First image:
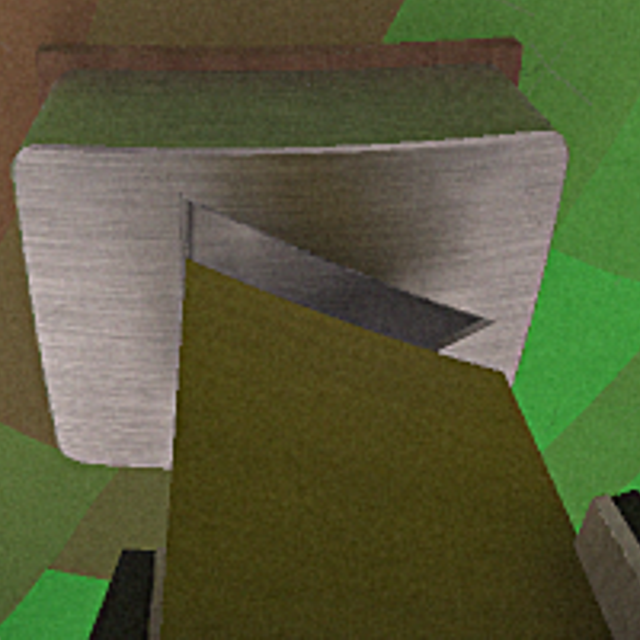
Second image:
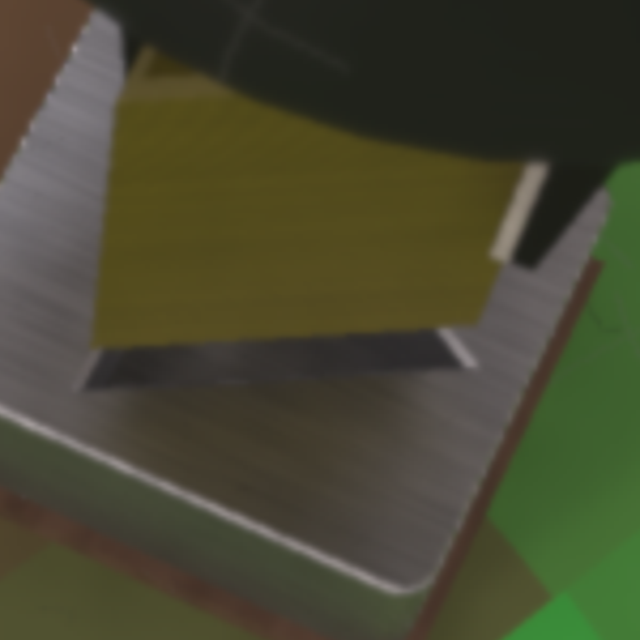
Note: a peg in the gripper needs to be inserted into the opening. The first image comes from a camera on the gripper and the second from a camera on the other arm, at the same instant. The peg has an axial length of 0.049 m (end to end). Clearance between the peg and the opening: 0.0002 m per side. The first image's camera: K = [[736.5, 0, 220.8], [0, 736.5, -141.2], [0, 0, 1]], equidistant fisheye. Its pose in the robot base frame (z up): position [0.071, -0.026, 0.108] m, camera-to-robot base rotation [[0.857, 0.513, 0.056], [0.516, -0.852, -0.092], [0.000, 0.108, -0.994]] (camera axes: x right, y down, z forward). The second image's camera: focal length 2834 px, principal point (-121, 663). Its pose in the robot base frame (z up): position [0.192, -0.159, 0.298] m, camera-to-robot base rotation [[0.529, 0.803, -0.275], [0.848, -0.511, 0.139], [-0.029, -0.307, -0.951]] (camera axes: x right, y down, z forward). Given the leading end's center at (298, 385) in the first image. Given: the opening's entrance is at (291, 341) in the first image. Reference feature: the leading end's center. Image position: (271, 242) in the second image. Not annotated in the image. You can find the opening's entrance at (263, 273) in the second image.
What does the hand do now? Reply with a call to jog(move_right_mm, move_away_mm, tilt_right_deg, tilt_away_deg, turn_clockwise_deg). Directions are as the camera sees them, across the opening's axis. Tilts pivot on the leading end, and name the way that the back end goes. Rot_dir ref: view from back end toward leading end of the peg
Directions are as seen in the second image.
jog(-0.1, 0.0, 0, 0, 0)
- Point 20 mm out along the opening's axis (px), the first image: (309, 487)
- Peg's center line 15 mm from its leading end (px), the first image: (312, 503)
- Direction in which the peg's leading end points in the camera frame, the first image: [0.00, -0.11, 0.99]
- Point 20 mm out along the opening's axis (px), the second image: (285, 176)
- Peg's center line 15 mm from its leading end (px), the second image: (288, 166)
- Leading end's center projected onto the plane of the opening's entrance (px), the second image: (264, 273)
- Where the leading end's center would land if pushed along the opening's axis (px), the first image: (292, 340)
